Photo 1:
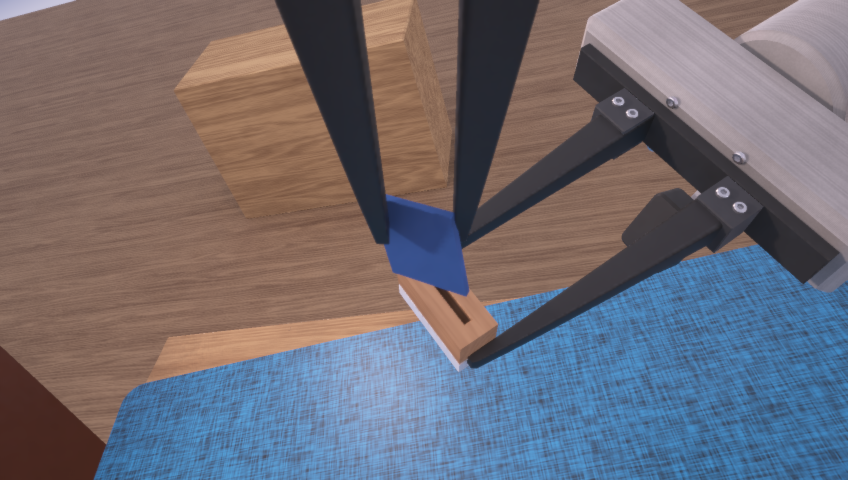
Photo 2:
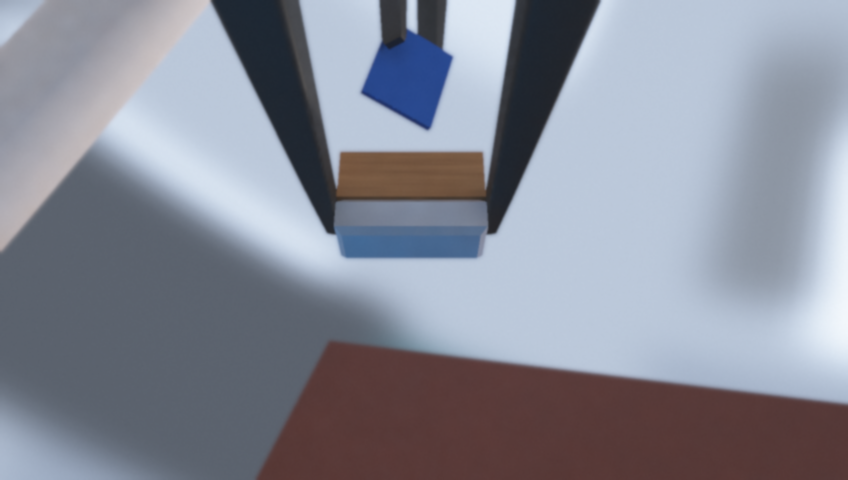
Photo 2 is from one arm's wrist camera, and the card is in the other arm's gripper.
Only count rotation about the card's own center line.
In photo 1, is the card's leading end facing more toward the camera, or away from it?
Away
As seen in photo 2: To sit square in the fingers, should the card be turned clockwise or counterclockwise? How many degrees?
Clockwise, 29°
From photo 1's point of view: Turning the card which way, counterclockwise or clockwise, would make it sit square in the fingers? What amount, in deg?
Counterclockwise, 29°
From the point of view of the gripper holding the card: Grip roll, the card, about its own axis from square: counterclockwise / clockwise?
Clockwise
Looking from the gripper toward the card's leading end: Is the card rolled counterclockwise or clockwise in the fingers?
Clockwise
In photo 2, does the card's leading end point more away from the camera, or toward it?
Toward
